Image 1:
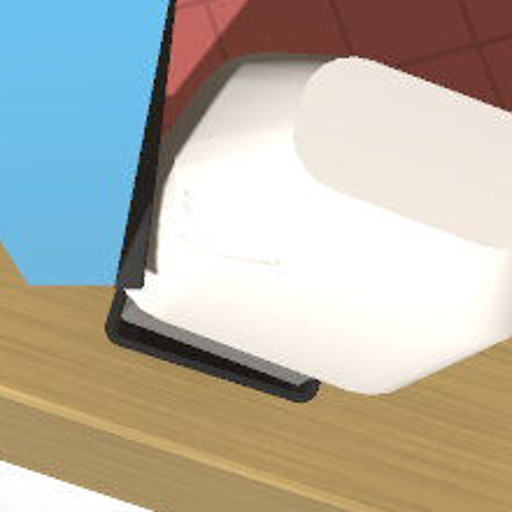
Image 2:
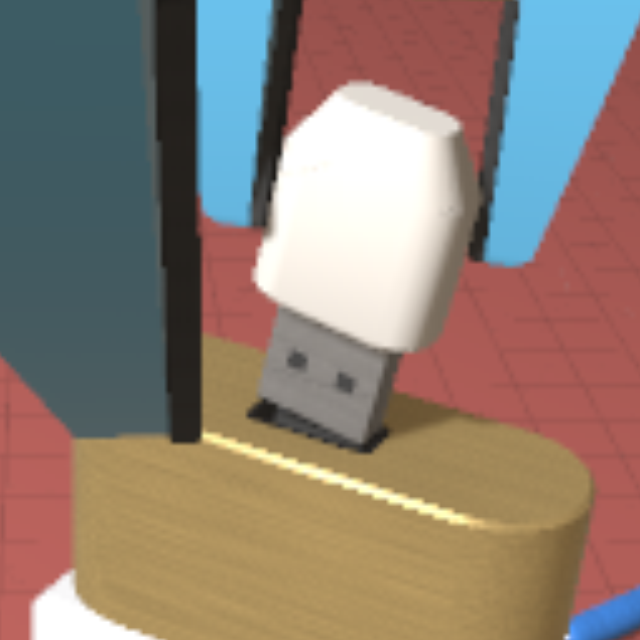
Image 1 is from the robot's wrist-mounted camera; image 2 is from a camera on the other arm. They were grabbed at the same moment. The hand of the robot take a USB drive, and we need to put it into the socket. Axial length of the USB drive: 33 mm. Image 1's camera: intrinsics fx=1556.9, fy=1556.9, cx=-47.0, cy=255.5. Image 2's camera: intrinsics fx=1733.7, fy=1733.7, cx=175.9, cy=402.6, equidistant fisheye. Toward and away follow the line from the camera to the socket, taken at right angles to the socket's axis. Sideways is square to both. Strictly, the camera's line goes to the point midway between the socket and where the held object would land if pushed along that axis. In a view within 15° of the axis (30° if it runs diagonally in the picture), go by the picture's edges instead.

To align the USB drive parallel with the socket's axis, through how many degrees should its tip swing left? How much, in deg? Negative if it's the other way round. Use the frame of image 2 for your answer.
-8

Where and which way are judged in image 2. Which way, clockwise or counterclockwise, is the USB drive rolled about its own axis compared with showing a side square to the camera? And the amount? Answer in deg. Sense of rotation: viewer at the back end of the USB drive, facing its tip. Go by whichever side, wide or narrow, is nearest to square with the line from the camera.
Clockwise, 20 degrees

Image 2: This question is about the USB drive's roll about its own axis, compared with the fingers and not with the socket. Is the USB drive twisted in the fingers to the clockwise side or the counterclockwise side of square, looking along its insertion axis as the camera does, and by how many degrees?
the clockwise side, 20 degrees

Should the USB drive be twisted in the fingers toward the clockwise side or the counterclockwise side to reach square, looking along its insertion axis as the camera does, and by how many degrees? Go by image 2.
the counterclockwise side, 20 degrees

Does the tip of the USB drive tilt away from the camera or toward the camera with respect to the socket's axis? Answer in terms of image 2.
Away

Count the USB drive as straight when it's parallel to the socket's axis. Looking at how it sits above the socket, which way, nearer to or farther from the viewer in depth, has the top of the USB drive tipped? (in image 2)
Toward the viewer

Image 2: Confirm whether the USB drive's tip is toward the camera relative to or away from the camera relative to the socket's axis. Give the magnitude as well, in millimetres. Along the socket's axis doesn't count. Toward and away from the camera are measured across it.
Away, 0.2 mm

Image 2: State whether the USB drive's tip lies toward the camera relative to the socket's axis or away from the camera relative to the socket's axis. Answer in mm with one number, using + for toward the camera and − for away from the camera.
-0.2

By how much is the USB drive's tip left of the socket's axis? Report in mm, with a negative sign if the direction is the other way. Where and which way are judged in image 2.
0.1
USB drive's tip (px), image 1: (220, 320)
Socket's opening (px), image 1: (219, 327)
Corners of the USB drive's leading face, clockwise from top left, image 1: (141, 254), (319, 321), (299, 387), (119, 319)
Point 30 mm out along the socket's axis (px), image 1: (294, 161)
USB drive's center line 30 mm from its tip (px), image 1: (400, 173)
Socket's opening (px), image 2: (318, 422)
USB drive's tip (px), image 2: (318, 412)
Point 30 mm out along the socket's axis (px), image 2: (343, 135)
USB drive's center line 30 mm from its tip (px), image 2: (391, 137)
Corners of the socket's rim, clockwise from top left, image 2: (249, 415), (273, 394), (387, 430), (365, 452)
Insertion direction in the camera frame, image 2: [-0.04, 0.87, 0.48]
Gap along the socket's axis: 1.1 mm
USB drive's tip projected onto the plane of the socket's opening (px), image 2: (317, 421)
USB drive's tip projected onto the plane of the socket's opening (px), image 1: (218, 324)
